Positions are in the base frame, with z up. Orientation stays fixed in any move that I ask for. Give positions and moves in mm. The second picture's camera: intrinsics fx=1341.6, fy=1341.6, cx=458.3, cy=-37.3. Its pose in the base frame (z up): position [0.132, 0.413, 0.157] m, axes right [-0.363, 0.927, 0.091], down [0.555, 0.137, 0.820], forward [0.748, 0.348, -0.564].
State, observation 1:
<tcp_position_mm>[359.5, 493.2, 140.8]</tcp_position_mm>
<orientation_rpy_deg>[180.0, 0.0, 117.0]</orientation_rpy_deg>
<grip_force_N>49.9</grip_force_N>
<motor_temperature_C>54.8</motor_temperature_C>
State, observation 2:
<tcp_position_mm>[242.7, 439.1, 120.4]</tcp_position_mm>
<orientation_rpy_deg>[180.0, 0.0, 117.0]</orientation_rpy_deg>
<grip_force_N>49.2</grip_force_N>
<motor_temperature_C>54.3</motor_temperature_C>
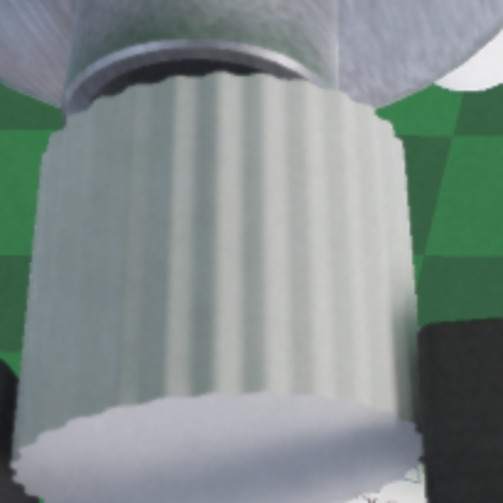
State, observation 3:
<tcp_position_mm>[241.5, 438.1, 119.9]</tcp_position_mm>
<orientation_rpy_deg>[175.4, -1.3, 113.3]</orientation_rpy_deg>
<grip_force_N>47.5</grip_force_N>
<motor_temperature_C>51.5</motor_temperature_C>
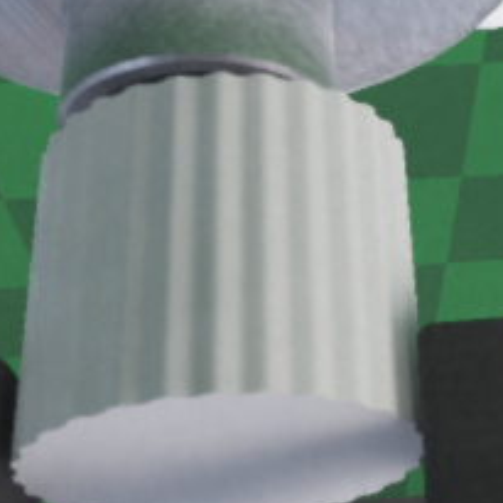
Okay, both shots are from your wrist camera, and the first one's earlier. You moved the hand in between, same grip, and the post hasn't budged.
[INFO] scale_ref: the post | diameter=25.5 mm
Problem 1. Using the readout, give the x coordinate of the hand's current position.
241.5
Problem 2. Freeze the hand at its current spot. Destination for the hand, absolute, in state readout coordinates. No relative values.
[241.5, 438.1, 119.9]
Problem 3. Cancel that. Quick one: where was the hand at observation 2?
[242.7, 439.1, 120.4]
